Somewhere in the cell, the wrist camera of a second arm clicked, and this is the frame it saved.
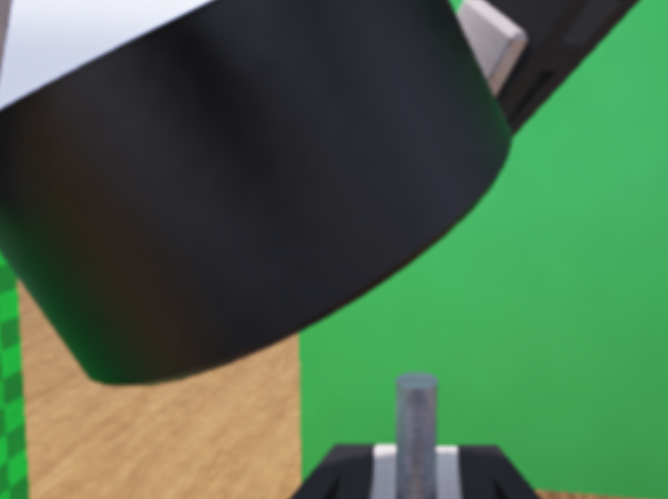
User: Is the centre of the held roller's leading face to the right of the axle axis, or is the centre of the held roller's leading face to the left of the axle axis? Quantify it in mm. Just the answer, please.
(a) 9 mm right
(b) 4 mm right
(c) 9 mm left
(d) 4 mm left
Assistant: c
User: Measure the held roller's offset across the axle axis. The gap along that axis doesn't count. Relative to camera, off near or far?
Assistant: Near
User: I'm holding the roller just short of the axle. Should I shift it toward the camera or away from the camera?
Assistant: I should shift it away from the camera.
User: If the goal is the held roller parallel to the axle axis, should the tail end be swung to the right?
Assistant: yes
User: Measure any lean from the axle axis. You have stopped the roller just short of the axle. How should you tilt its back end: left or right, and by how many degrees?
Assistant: Right, 27°
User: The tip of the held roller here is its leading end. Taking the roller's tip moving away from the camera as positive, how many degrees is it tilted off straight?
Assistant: 8°
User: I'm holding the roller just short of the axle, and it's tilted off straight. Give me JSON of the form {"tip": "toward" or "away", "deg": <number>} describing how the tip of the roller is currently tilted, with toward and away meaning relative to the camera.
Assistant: {"tip": "away", "deg": 8}
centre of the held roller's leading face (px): x=304, y=237
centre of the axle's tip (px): x=416, y=380
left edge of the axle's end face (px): x=395, y=380
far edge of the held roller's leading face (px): x=308, y=182
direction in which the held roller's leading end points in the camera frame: [0.44, 0.86, 0.26]
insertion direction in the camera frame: [0.00, 0.99, 0.12]
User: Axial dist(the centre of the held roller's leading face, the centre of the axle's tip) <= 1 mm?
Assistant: no
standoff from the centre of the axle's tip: 15 mm
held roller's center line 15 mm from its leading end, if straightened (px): x=302, y=44
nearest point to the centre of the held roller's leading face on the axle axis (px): x=417, y=221
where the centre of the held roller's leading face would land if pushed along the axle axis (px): x=306, y=413
